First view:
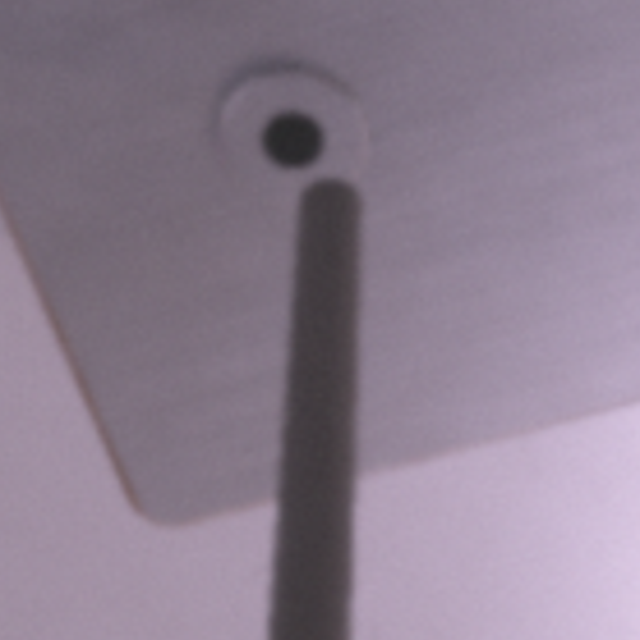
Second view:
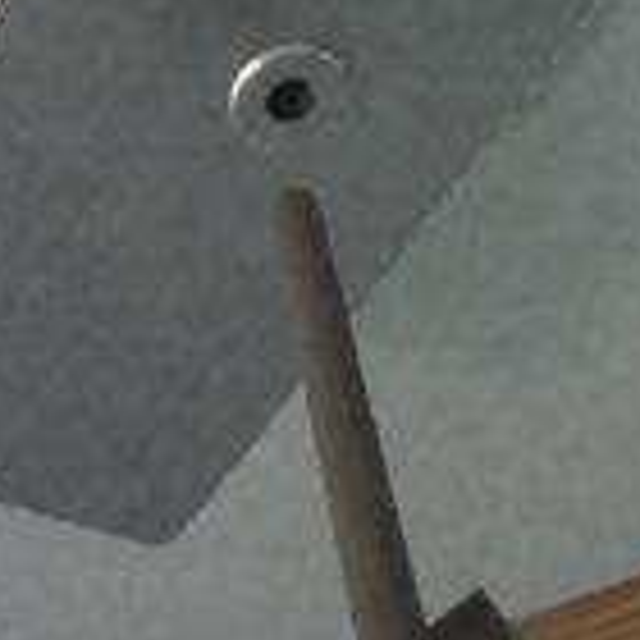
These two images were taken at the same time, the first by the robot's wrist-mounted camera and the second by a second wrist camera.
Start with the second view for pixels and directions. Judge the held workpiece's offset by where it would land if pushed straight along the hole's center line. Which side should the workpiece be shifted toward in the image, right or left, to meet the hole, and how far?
Right, 3.0 mm
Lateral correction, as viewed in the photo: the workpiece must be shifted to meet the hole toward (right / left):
Right
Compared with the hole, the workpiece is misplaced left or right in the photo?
Left
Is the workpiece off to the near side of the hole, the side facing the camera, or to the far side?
far
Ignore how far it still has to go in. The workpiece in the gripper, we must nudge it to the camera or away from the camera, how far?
To the camera, 1.4 mm.
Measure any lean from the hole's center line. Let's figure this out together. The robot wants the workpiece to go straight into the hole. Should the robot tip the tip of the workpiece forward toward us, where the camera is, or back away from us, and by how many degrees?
Forward toward us, 9 degrees.
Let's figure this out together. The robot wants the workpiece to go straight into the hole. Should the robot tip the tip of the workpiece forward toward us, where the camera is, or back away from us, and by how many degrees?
Forward toward us, 9 degrees.
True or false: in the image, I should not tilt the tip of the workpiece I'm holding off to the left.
False
